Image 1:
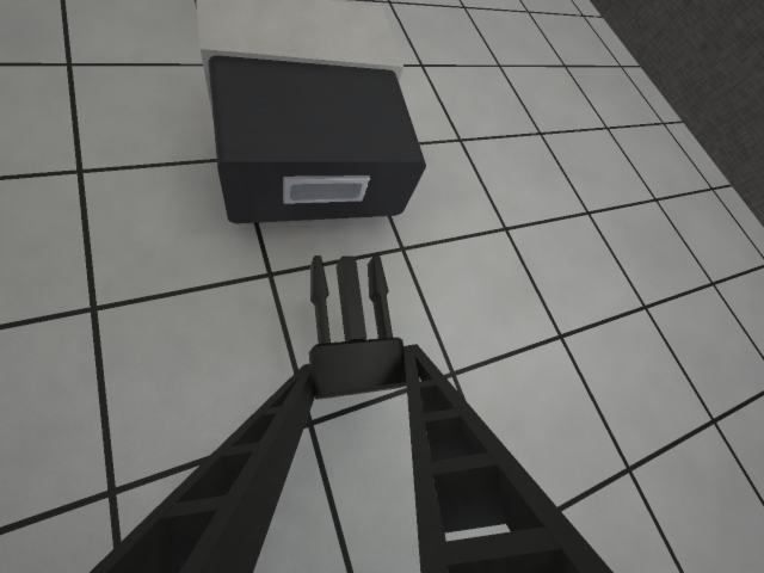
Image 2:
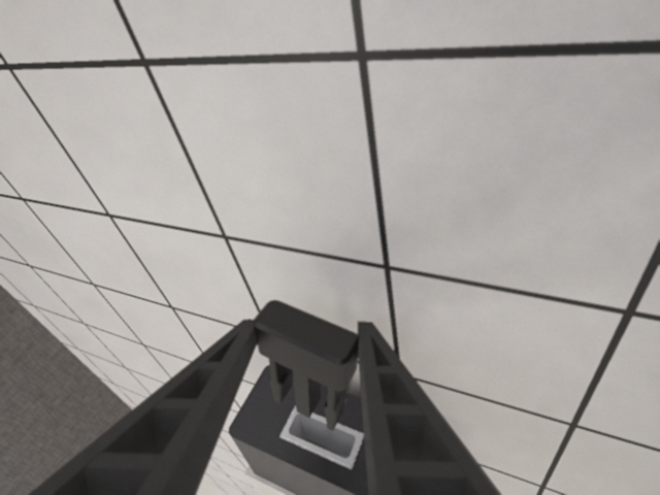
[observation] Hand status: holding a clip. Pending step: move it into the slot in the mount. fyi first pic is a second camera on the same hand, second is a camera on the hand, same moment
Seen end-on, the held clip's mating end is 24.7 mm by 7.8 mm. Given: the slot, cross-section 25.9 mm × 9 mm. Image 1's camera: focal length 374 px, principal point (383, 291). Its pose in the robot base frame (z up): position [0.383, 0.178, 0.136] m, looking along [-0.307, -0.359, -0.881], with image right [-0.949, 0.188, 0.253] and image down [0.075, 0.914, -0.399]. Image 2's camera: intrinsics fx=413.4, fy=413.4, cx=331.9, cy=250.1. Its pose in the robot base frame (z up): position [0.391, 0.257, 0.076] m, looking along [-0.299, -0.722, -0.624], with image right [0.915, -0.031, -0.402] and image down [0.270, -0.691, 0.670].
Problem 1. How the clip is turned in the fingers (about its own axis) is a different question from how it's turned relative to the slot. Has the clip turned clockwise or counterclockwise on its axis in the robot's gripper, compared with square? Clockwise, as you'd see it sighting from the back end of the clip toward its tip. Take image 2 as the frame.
clockwise
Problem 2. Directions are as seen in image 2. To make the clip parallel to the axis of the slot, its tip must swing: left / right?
right
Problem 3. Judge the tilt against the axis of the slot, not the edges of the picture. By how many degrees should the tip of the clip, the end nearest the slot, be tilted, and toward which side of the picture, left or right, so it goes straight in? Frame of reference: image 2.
5° to the right
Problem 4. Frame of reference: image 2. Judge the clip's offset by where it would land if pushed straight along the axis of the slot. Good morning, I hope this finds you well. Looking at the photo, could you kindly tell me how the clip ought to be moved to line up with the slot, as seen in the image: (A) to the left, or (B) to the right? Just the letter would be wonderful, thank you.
B
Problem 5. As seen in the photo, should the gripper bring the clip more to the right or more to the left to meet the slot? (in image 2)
It should bring it more to the right.
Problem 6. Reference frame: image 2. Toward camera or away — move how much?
1.1 mm away from the camera.
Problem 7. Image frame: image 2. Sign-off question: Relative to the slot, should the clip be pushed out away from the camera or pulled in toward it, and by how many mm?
Out away from the camera, 1.1 mm
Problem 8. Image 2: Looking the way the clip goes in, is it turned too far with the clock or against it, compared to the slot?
With it
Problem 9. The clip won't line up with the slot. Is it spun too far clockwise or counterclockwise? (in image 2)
It's spun 3° too far clockwise.
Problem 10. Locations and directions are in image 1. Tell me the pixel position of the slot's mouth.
(326, 191)
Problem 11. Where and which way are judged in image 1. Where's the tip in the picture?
(345, 260)
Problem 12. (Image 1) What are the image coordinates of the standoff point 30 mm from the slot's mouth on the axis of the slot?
(341, 264)
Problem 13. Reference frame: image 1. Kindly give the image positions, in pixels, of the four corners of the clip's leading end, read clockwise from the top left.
(313, 255), (380, 255), (373, 264), (310, 265)
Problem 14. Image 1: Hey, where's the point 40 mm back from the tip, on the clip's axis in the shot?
(361, 382)
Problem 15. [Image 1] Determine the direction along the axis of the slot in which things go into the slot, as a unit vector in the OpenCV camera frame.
[-0.23, -0.91, 0.35]
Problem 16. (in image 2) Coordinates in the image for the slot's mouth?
(321, 434)
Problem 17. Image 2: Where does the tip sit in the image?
(308, 405)
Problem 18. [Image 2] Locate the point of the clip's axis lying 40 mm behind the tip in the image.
(305, 334)
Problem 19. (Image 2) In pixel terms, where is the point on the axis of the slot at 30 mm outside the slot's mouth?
(314, 400)
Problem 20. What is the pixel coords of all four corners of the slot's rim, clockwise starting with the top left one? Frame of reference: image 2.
(297, 411), (357, 436), (348, 460), (286, 432)
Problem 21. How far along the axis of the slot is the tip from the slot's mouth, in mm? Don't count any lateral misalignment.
29.6 mm
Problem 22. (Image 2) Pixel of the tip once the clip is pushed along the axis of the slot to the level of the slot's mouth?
(317, 439)
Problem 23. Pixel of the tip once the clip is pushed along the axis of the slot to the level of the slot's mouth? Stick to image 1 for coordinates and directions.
(329, 187)
